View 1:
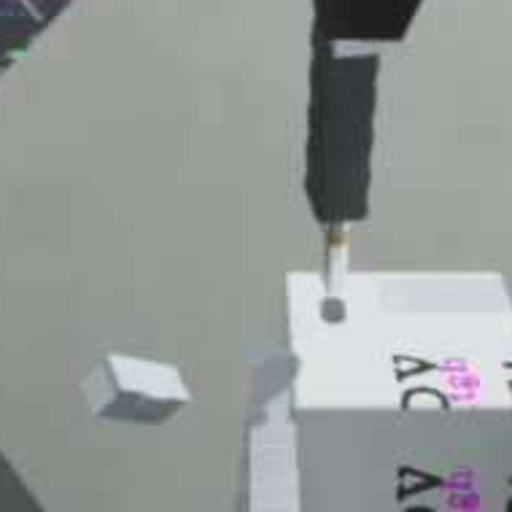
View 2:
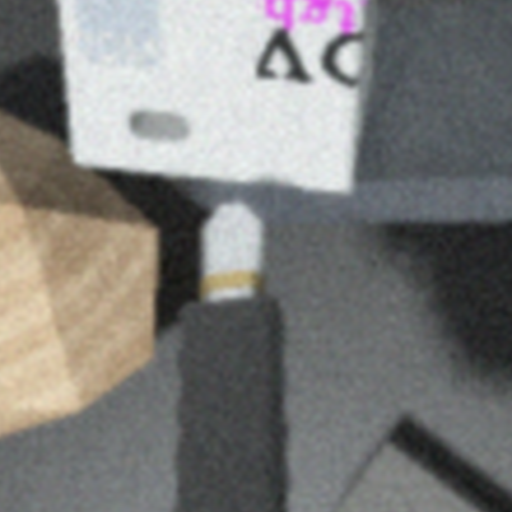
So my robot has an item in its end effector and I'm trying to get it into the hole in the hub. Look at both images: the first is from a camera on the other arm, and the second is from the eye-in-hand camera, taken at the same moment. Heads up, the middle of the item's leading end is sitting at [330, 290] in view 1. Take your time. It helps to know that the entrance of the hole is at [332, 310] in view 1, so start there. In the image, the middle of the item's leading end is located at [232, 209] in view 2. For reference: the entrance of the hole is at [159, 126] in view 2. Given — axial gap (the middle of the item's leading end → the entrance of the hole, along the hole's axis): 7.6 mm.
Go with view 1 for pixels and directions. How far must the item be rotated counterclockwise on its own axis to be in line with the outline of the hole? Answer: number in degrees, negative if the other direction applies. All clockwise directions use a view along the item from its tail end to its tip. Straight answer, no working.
-10
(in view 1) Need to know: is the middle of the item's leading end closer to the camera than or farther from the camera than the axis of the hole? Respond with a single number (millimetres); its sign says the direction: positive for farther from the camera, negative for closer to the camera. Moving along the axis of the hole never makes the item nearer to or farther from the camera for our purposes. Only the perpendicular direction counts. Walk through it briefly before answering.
View 1: tip at [330, 290], hole at [332, 310]
View 2: tip at [232, 209], hole at [159, 126]
Let g be the gap along the axis, d the offset away from view 1's camera, and s the offset to the right in view 1
s ≈ -0.3 mm
In view 1 it looks 1.9 mm out along the axis: 0.81 g + 0.59 d = 1.9
In view 2 it looks 7.2 mm across the axis (right is positive): -0.99 d - 0.16 s = 7.2
Solving: g = 7.6 mm, d = -7.2 mm
So: -7.2
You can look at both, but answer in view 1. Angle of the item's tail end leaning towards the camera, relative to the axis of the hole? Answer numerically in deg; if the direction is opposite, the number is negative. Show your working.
Tip at [330, 290]
30 mm back along its center line: [344, 53]
If it were straight, that would be at [337, 30]
The difference has a component of 19.3 px closer to the camera
At about 4.07 px/mm, that's 19.3 / 4.07 = 4.7 mm
Its tail end leans asin(4.7 / 30) = 9° that way, so its tip points farther from the camera
So: 9
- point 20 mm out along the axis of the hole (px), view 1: [337, 153]
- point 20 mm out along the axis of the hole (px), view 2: [106, 302]
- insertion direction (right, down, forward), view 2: [0.16, -0.74, 0.65]
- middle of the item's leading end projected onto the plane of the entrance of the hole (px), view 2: [248, 146]
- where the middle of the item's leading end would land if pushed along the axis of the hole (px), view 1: [328, 351]
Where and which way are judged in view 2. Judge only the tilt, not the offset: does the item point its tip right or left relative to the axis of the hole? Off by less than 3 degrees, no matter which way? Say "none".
left
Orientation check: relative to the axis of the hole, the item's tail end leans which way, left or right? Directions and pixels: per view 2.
right
